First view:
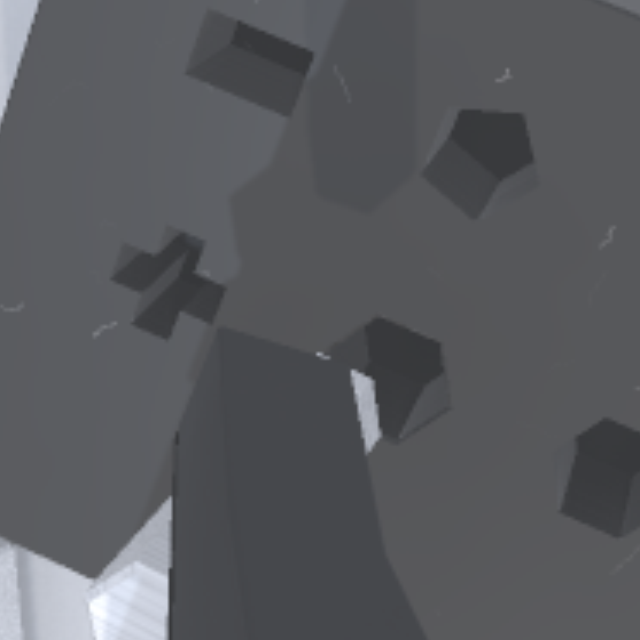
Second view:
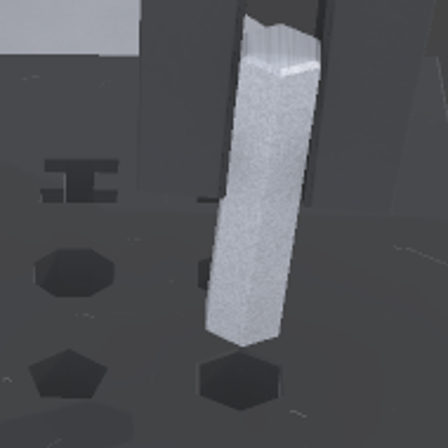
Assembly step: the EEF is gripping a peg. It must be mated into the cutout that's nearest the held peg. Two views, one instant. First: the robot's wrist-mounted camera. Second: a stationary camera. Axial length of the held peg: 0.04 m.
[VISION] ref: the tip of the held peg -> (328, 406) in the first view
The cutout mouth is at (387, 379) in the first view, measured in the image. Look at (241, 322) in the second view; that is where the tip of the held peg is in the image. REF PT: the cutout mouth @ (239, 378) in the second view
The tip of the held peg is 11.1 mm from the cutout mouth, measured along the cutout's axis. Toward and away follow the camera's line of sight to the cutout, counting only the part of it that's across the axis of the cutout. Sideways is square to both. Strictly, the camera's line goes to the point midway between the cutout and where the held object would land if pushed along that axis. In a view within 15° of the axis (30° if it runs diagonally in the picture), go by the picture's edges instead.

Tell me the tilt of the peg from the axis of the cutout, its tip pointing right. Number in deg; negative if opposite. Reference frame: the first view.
3
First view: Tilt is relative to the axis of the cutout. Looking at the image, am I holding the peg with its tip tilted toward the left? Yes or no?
No
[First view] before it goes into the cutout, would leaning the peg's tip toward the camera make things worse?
yes
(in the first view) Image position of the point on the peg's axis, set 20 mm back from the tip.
(248, 506)
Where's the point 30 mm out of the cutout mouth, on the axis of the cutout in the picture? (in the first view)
(312, 508)
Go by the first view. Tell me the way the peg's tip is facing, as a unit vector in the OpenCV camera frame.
[0.36, -0.38, 0.85]
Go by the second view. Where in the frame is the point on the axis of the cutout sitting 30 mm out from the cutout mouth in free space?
(246, 176)
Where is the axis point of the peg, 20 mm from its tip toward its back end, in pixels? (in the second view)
(260, 191)
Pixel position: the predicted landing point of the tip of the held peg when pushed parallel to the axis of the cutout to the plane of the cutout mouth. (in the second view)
(239, 394)
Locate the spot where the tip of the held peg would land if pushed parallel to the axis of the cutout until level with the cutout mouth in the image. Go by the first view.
(355, 364)
